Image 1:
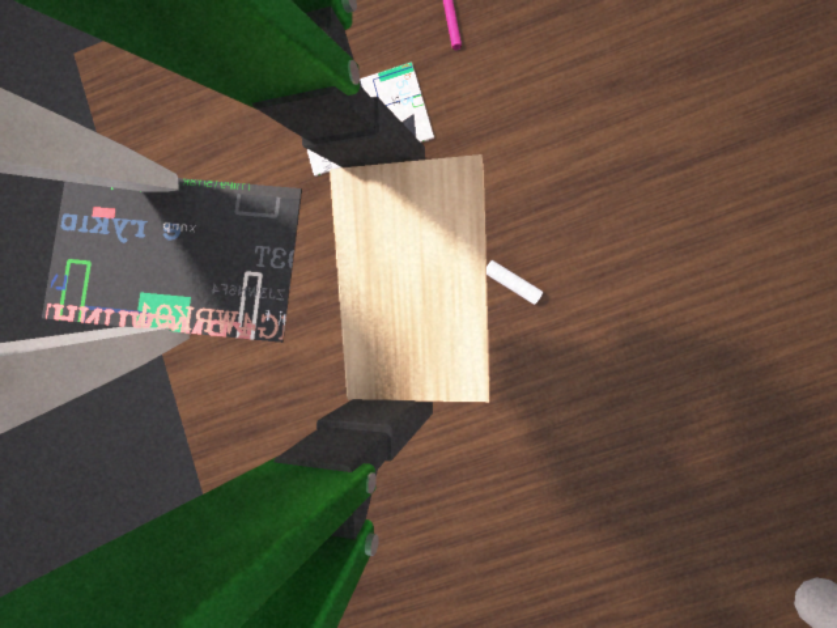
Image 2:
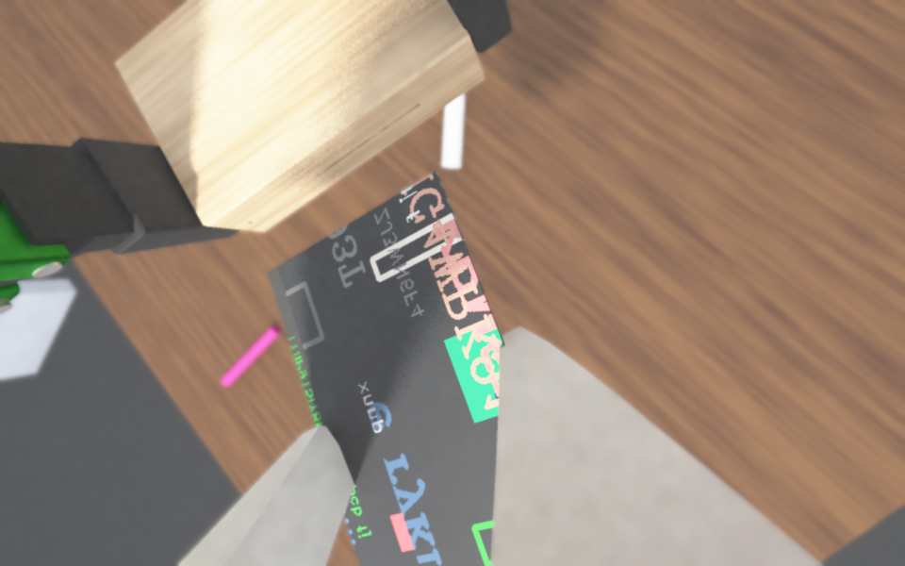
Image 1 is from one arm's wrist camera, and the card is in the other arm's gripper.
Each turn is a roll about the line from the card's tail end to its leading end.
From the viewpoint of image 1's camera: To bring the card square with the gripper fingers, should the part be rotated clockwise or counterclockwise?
Counterclockwise
